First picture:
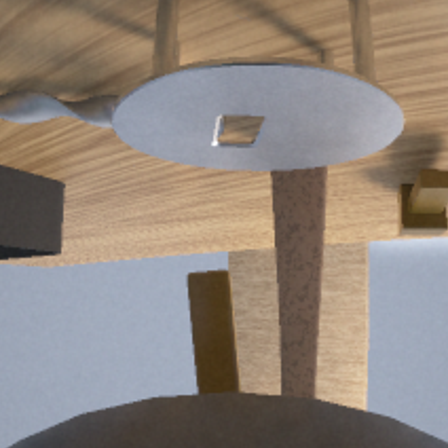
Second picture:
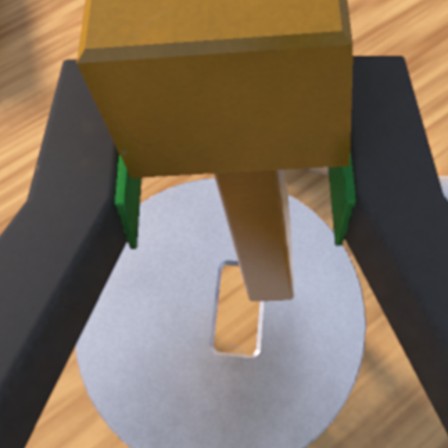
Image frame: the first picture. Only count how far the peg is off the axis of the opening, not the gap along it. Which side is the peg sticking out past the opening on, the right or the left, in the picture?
left
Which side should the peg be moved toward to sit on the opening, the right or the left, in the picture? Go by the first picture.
right
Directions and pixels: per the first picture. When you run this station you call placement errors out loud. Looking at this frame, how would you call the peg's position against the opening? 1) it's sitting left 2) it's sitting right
1
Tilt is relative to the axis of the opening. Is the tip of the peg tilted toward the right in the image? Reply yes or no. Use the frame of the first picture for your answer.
no
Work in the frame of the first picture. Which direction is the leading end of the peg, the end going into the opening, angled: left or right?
left
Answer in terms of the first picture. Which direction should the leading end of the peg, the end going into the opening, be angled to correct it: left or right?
right
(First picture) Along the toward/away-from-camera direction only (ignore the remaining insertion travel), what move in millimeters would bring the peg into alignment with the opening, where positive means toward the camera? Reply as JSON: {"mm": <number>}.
{"mm": 1}
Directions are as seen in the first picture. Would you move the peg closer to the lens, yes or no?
Yes
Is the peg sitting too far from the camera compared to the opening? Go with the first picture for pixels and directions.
Yes
